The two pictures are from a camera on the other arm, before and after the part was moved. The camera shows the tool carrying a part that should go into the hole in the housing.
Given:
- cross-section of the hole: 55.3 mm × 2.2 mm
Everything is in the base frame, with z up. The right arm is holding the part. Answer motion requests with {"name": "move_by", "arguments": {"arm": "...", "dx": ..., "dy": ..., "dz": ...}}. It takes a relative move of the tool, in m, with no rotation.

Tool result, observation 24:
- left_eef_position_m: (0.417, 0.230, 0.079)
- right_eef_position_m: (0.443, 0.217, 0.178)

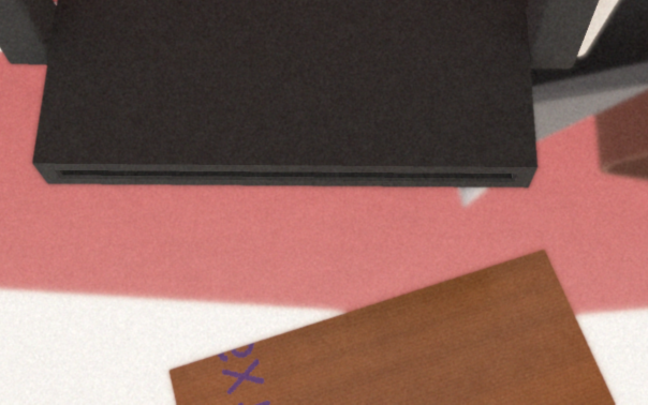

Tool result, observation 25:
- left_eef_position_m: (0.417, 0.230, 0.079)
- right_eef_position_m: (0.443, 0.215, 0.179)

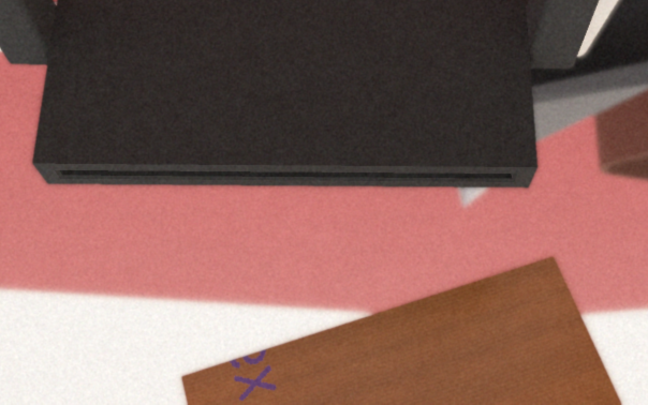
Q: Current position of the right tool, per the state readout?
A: (0.443, 0.215, 0.179)
